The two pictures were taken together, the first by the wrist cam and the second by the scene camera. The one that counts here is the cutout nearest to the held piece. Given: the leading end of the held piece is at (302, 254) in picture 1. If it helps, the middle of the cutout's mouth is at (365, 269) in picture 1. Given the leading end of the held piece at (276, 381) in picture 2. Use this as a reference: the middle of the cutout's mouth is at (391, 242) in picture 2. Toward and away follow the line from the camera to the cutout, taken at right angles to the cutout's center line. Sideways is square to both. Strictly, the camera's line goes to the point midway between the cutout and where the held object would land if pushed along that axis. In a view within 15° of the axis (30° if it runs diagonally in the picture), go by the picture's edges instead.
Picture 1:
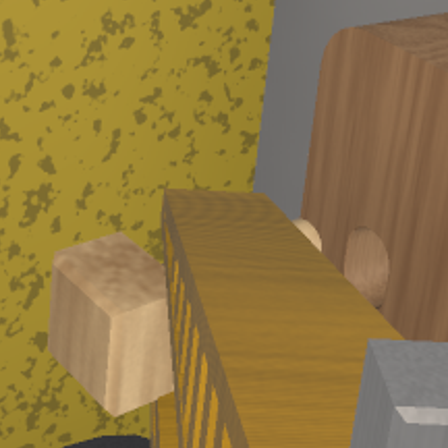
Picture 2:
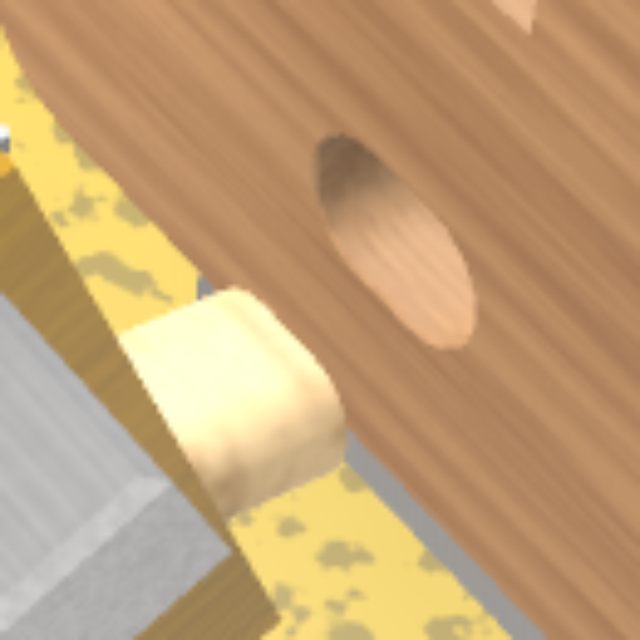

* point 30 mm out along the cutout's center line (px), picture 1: (190, 318)
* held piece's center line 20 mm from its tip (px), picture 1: (196, 292)
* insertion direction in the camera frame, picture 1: [0.89, -0.11, 0.45]
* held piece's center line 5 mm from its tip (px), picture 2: (196, 416)
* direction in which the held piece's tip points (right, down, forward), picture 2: [0.84, -0.33, 0.43]
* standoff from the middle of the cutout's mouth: 6.2 mm
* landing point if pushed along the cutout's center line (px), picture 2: (376, 329)
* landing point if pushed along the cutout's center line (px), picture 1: (336, 245)

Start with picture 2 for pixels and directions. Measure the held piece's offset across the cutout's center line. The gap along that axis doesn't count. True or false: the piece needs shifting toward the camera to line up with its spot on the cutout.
True

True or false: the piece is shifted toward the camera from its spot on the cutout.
False

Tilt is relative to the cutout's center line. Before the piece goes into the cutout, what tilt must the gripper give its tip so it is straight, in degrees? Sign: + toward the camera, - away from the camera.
+5°

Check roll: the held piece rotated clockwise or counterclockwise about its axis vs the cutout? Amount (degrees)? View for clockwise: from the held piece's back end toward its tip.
0 degrees

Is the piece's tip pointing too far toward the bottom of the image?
Yes

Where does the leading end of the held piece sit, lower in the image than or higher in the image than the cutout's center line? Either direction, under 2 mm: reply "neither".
lower

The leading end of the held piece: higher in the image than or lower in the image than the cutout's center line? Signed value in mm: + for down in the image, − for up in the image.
3.5

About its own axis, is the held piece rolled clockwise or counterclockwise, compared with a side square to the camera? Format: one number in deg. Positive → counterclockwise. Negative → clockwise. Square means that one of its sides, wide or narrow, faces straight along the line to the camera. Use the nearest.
34
